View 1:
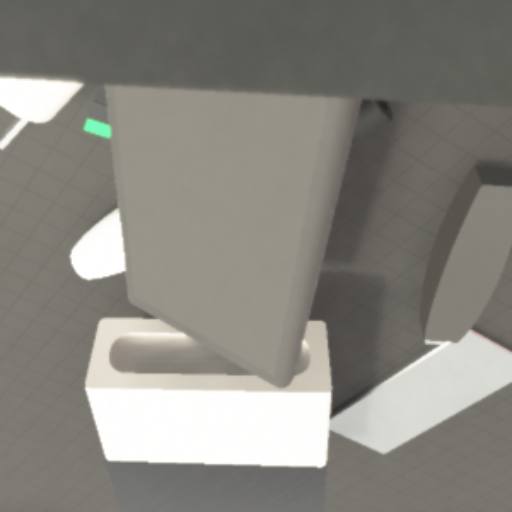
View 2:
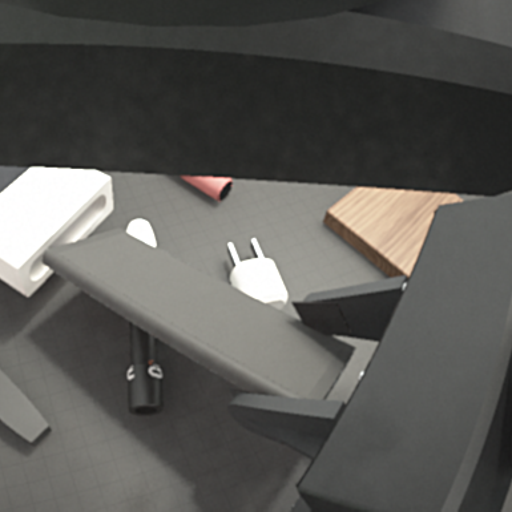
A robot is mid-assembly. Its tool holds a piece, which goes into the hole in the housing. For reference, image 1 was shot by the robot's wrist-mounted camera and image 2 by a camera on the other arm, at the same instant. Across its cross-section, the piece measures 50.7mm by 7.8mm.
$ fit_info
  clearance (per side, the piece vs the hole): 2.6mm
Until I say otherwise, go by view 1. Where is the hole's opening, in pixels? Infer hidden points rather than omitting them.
(208, 353)
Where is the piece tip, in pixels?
(208, 332)
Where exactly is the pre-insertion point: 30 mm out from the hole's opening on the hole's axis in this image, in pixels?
(201, 281)
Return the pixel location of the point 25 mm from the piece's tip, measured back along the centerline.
(210, 281)
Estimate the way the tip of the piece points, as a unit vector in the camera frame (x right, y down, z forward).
[-0.02, 0.72, 0.70]
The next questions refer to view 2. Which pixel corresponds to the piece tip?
(84, 245)
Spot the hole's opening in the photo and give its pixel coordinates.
(70, 235)
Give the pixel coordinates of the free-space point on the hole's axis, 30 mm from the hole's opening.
(122, 265)
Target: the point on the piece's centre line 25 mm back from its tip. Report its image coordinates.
(125, 269)
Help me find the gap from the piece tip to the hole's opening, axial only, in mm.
8.7 mm
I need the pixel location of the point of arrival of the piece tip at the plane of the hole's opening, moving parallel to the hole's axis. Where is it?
(69, 237)
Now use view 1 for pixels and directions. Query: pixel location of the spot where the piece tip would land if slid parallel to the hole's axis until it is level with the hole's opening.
(210, 351)
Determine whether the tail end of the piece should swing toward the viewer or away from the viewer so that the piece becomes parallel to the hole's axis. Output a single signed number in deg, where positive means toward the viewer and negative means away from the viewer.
-8.5
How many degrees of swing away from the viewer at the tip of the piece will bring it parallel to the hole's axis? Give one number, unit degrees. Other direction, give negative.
-8.5
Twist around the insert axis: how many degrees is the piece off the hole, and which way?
27.8°, clockwise
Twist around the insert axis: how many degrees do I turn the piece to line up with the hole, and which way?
27.8°, counterclockwise
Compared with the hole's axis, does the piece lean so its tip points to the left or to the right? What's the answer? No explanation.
Left
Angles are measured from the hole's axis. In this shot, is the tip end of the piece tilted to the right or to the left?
It's tilted to the left.
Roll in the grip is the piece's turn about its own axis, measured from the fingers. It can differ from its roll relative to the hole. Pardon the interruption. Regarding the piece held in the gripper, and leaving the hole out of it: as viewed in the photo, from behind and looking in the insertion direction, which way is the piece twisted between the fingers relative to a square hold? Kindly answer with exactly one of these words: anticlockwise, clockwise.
clockwise
